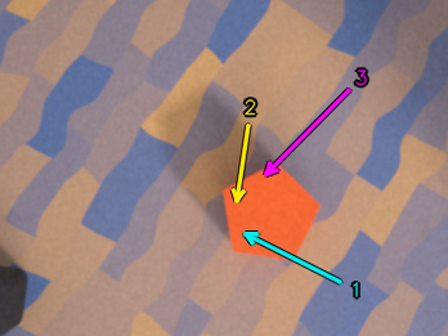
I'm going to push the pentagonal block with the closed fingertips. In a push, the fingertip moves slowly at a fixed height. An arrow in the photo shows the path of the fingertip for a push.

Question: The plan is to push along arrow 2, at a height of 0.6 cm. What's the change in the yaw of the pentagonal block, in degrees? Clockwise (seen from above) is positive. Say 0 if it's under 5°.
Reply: -35

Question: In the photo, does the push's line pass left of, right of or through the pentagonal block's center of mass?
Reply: Left of it

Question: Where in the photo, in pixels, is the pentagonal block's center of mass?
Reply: [266, 212]

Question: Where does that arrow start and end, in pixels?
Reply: From [248, 125] to [236, 200]
